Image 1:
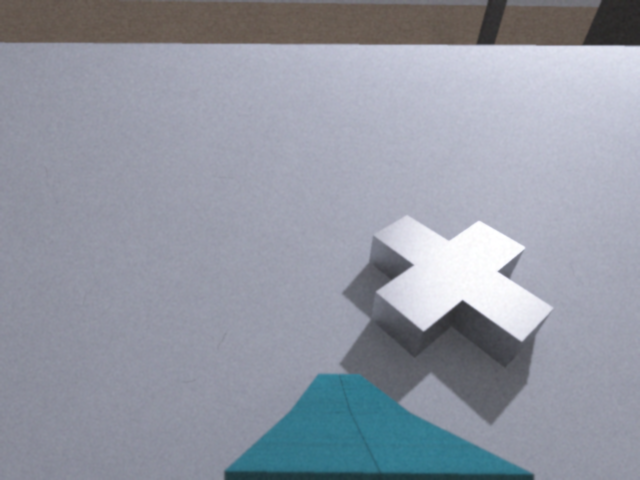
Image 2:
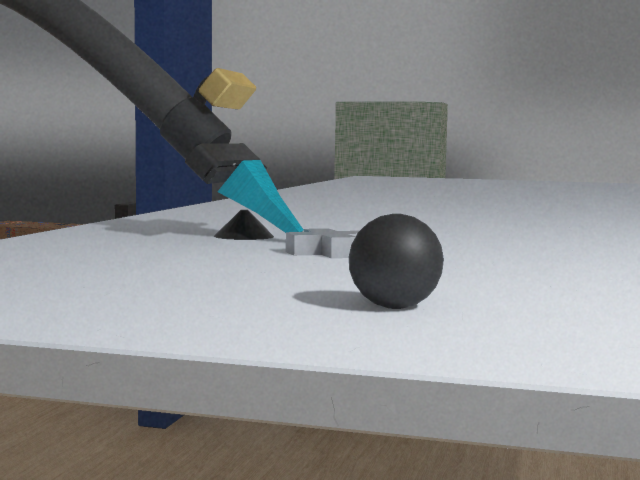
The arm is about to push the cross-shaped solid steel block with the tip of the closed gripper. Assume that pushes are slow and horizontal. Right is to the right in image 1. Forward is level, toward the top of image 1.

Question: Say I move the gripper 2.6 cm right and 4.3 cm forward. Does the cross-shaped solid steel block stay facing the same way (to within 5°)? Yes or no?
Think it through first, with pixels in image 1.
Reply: The push goes from (338, 385) to (394, 294).
In image 1, it goes mostly up.
The center of mass is at (450, 282).
The push's line passes left of the center of mass.
Pushing up, left of the center of mass, turns it clockwise.
Answer: No

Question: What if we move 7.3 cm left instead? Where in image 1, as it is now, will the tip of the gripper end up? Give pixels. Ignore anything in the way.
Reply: (131, 383)

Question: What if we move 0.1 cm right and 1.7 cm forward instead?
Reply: (340, 344)
